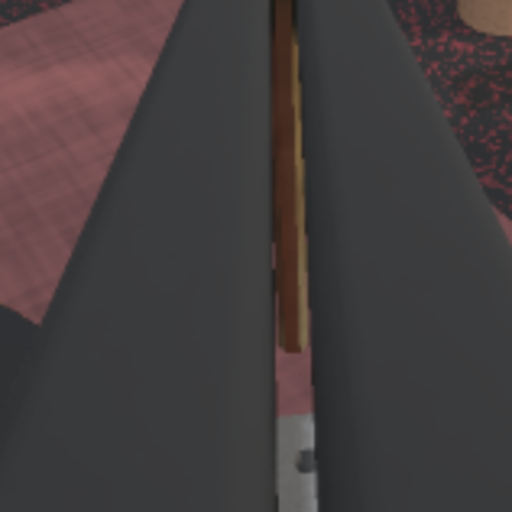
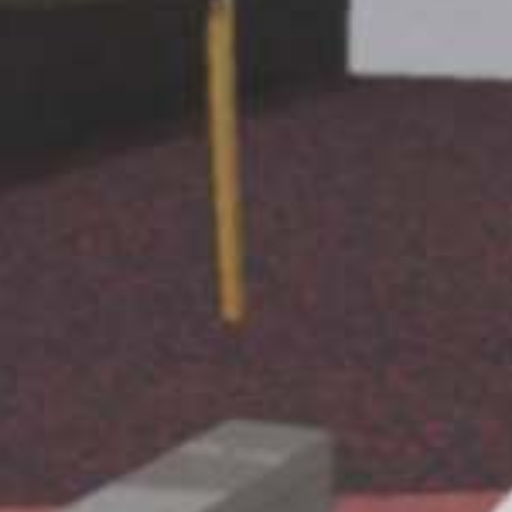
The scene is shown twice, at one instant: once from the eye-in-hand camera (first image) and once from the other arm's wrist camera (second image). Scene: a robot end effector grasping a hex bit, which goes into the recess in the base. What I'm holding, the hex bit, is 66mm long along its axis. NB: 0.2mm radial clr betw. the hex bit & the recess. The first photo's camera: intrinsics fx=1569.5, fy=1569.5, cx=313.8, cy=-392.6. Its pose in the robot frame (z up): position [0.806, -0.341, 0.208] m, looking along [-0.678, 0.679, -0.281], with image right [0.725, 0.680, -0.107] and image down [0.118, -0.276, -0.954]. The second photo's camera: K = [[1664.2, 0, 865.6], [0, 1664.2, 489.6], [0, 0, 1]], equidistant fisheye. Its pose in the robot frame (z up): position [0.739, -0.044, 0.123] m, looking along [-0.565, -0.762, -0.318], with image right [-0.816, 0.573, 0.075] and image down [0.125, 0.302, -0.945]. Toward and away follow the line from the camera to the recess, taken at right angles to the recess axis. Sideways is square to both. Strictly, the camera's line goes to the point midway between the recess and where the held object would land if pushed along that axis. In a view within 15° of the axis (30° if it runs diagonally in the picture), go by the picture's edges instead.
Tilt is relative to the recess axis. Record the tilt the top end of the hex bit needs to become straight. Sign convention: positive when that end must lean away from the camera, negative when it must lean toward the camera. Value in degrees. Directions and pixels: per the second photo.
4.3°

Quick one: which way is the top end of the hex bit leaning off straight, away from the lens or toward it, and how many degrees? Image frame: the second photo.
Toward the lens, 4.3°

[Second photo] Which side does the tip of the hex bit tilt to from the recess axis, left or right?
right

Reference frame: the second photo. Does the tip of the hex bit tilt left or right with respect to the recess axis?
right

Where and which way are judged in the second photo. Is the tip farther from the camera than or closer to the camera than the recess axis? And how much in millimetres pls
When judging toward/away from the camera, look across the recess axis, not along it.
farther, 0.2 mm

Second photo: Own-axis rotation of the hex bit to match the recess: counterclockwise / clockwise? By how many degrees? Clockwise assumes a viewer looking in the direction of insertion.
Can't tell exactly from this view: somewhere between 5.0 degrees clockwise and 25.0 degrees counterclockwise. A closer look or another angle would help.
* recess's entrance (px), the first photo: (308,460)
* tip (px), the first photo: (292,345)
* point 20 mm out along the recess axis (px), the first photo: (290,322)
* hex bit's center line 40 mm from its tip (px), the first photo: (284,41)
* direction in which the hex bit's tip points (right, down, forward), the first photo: [0.02, 0.96, 0.28]
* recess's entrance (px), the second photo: (239,450)
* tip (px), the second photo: (231,316)
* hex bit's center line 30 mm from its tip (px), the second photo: (219,76)
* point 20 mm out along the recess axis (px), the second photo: (234,295)
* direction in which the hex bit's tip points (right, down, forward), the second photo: [-0.06, 0.92, 0.40]
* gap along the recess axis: 17.2 mm
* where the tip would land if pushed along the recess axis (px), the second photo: (236,450)
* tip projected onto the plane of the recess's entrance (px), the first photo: (309,464)

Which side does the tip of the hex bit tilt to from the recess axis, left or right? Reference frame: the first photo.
left
